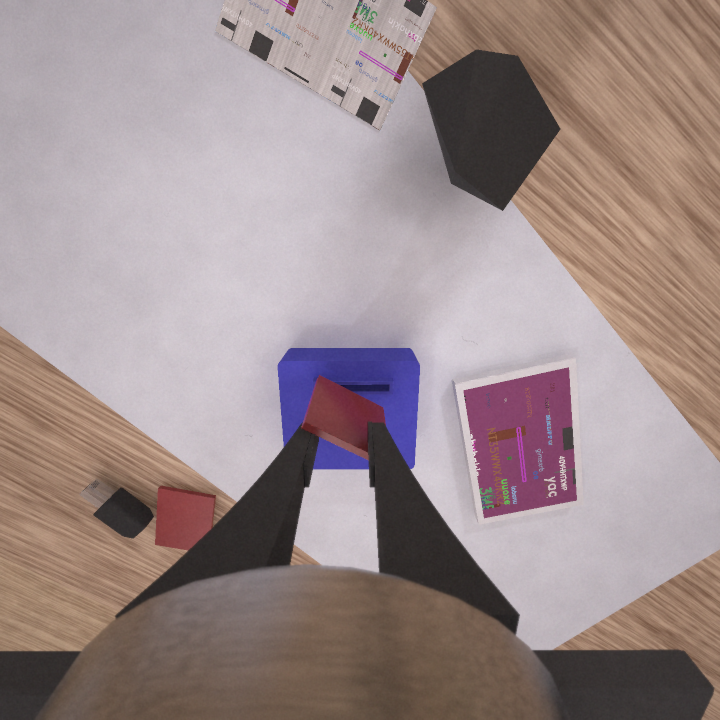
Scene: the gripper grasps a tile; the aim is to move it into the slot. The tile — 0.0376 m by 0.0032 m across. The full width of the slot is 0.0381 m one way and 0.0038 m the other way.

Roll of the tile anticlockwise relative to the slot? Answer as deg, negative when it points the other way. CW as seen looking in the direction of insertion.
-29

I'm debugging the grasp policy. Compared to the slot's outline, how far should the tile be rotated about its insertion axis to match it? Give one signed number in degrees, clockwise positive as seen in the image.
-29°

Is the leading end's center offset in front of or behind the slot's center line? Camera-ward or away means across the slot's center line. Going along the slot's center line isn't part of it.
Behind

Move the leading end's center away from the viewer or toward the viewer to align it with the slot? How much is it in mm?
Toward, 2.4 mm

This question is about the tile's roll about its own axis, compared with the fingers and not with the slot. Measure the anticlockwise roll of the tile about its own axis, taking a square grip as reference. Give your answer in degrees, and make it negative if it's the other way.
-29

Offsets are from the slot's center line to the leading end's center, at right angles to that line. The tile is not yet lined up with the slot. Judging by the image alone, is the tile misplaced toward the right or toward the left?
Toward the left
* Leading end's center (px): (350, 393)
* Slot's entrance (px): (353, 388)
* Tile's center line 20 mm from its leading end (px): (349, 411)
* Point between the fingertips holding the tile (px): (343, 430)
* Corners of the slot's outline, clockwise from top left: (316, 384), (389, 384), (389, 391), (316, 391)
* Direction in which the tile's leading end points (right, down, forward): [0.00, -0.31, 0.95]
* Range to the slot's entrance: 18.1 cm
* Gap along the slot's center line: 2.0 mm
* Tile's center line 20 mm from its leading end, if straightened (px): (349, 410)
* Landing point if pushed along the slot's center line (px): (350, 392)
